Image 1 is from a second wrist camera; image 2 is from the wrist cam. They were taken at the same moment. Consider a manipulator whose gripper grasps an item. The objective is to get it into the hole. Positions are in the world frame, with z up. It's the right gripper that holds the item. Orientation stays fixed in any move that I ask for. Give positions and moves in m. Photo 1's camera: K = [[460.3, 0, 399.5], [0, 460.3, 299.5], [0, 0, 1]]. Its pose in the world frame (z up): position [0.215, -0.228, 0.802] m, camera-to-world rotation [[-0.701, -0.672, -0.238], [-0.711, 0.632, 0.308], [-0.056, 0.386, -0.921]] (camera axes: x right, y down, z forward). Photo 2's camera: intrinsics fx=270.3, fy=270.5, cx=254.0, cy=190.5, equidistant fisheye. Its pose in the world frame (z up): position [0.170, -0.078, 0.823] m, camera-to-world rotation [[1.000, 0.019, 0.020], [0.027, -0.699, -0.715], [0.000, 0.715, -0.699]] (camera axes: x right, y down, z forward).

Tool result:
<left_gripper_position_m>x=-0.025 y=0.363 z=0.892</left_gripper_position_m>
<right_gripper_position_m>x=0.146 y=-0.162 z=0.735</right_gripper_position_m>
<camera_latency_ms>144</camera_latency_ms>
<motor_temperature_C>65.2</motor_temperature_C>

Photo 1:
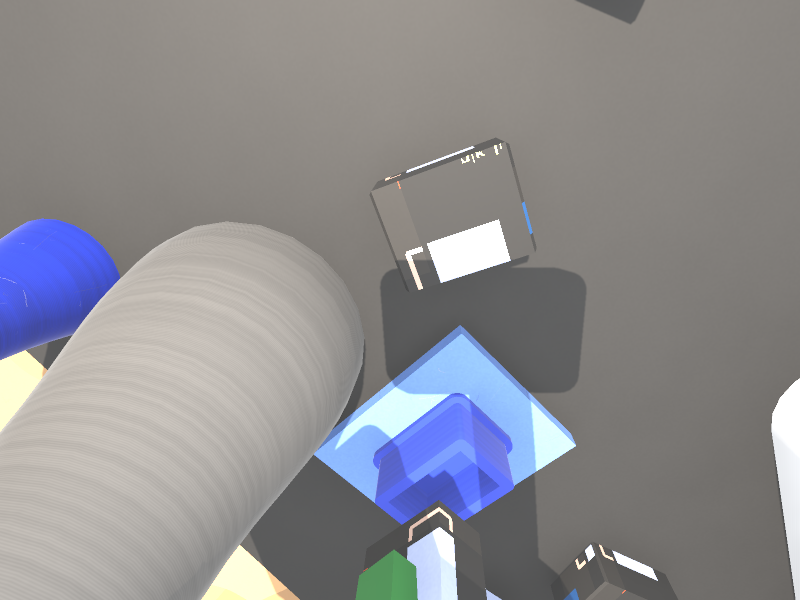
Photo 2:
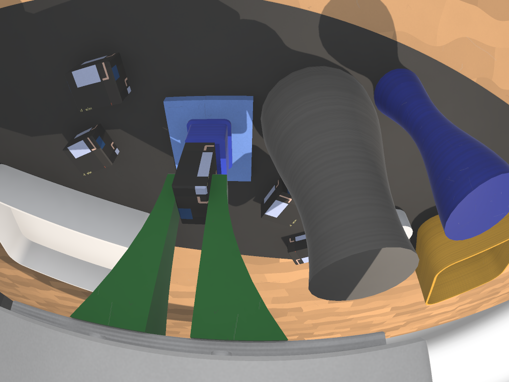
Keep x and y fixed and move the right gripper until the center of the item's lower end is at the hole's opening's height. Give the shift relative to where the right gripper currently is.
x=0.000 y=0.000 z=-0.009
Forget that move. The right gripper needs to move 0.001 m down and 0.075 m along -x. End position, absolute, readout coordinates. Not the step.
x=0.071 y=-0.162 z=0.734
